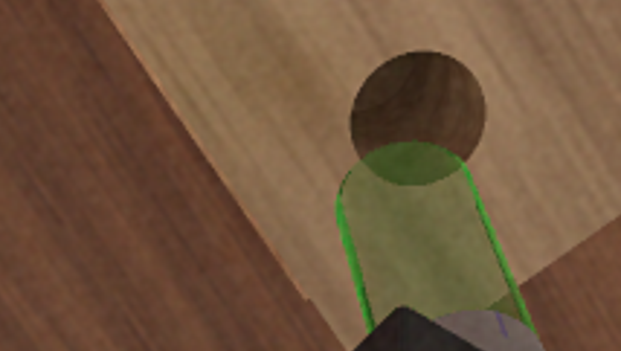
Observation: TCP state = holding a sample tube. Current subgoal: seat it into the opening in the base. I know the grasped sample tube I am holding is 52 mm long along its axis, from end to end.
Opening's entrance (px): [418, 118]
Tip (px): [403, 197]
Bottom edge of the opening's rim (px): [417, 186]
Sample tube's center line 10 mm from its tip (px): [426, 262]
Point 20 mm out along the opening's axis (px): [486, 192]
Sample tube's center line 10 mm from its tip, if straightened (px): [438, 240]
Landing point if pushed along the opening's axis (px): [353, 135]

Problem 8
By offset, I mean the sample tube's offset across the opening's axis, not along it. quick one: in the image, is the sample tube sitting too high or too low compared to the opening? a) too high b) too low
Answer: b

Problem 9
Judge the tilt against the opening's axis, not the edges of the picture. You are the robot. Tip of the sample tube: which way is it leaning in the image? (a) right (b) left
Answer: a

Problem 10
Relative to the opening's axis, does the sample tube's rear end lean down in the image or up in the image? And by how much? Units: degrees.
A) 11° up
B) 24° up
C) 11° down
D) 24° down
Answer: C
